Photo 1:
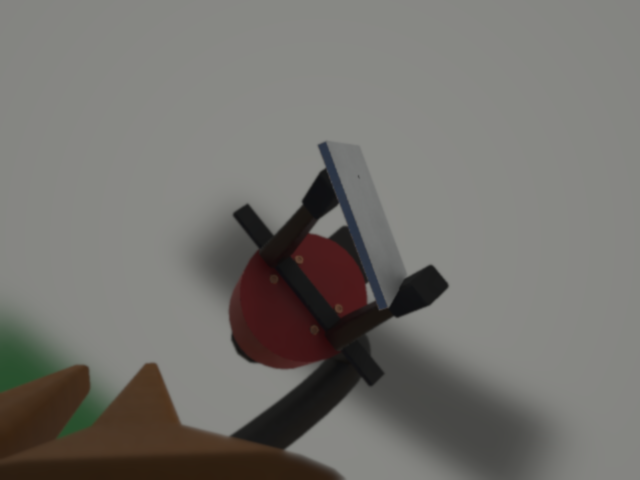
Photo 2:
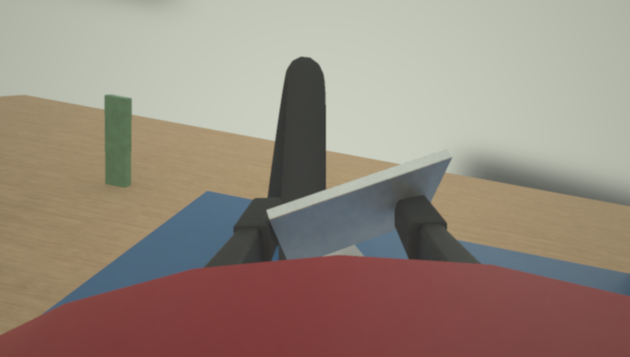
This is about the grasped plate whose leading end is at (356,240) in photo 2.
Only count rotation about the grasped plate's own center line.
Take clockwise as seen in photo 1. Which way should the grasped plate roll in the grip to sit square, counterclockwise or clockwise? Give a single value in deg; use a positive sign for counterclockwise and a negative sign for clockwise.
20
